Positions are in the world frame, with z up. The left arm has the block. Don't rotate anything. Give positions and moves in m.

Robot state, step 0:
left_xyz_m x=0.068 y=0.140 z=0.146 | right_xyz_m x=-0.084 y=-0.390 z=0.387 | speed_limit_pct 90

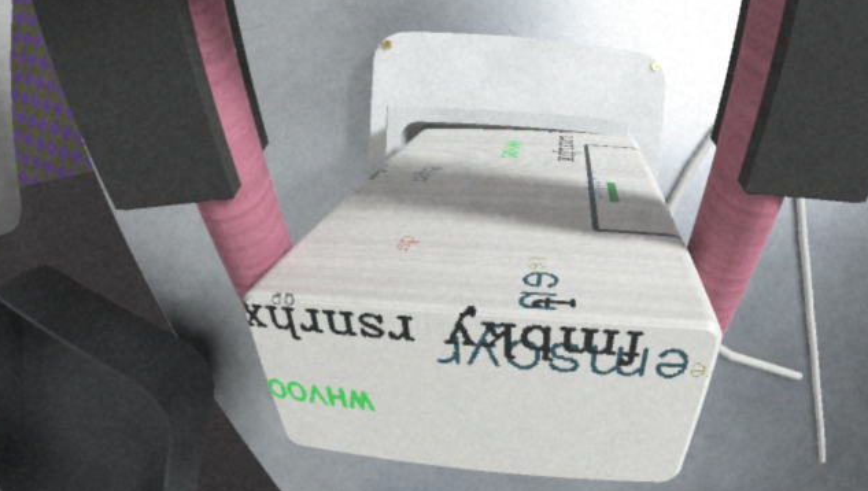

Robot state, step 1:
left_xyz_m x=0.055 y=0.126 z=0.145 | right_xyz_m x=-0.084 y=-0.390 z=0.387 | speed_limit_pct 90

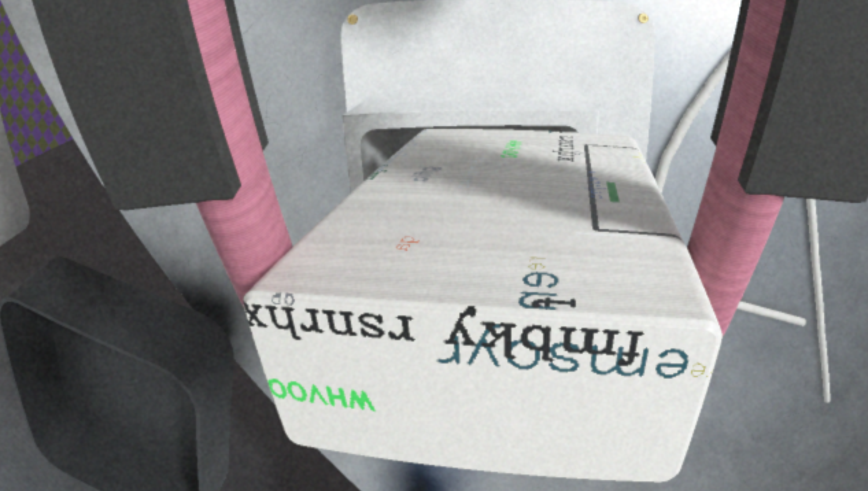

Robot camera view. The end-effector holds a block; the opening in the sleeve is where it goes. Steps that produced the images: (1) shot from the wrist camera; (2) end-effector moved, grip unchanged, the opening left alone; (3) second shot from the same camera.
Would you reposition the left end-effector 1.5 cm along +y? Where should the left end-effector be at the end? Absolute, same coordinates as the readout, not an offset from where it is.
x=0.055 y=0.141 z=0.145
